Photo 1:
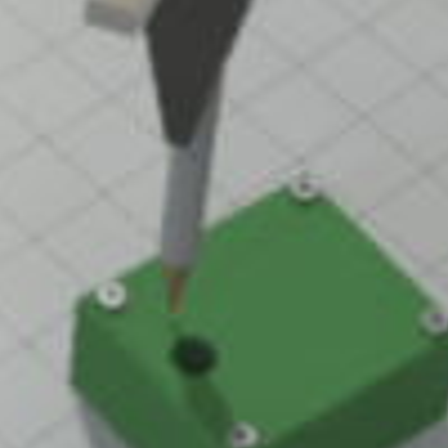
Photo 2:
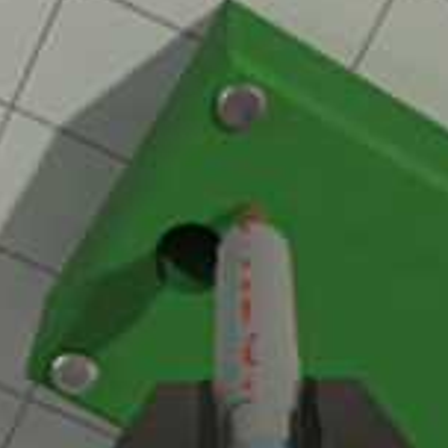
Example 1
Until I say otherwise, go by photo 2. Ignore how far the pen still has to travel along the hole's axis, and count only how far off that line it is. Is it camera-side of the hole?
Yes.

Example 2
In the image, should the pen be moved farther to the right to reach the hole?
No
